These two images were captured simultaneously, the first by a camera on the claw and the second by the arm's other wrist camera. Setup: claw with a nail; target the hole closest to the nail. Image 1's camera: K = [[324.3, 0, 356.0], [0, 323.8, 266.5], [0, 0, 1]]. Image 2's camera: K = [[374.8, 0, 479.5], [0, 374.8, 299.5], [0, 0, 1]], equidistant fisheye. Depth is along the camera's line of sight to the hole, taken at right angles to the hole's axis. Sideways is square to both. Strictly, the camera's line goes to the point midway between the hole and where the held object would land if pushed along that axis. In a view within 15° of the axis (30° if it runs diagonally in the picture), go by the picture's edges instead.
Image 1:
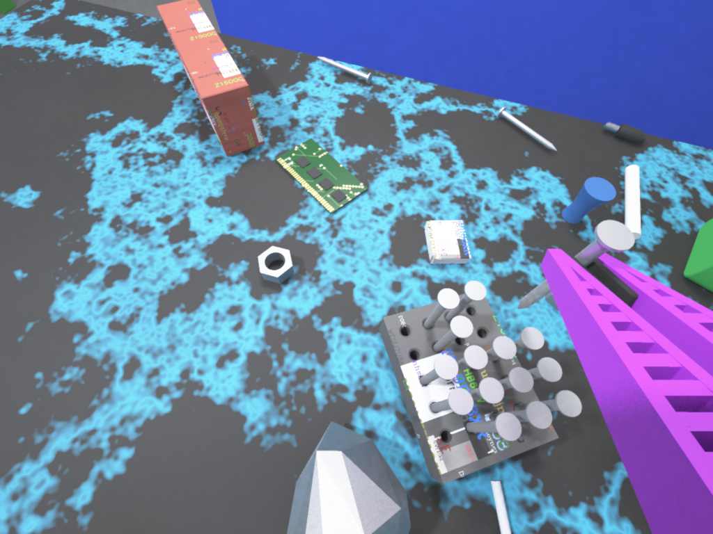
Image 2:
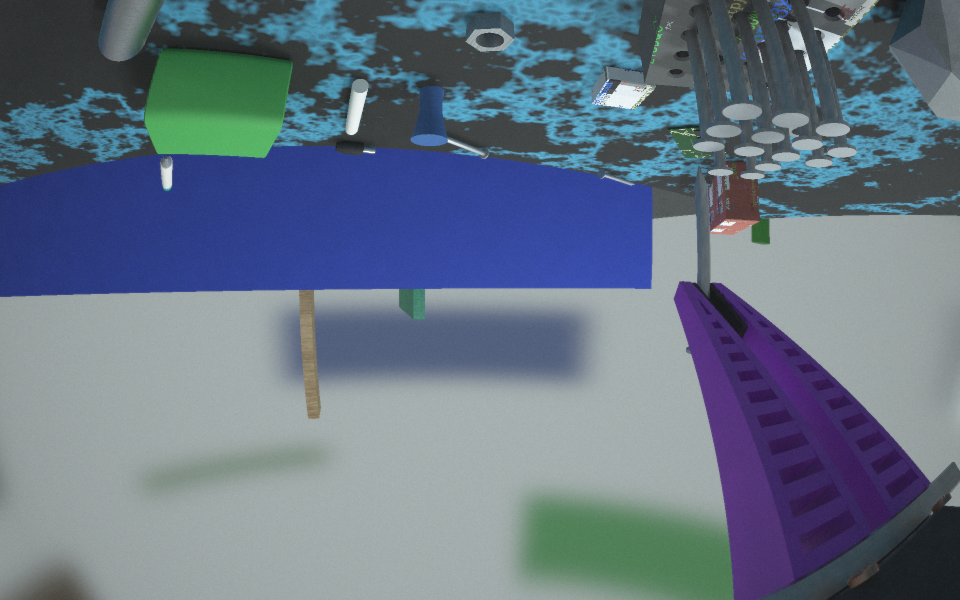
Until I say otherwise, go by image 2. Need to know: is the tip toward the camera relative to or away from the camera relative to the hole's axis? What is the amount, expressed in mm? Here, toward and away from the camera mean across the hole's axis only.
0.1 mm toward
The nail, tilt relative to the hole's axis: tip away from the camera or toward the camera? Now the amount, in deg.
1° toward
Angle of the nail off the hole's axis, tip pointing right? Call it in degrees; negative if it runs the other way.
-2
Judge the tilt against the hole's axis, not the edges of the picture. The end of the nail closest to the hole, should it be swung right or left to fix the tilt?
It should be swung right.
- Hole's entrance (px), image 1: [482, 332]
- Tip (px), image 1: [518, 308]
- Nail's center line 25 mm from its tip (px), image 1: [550, 284]
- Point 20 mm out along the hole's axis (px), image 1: [499, 321]
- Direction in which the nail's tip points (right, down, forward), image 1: [0.00, 0.45, 0.89]
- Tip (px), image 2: [699, 166]
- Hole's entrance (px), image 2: [683, 56]
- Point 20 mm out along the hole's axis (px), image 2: [691, 108]
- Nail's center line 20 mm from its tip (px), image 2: [703, 231]
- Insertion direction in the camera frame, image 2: [0.02, -1.00, -0.09]
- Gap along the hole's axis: 39.4 mm
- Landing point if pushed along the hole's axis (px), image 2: [685, 55]
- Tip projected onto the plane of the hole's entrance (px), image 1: [482, 333]
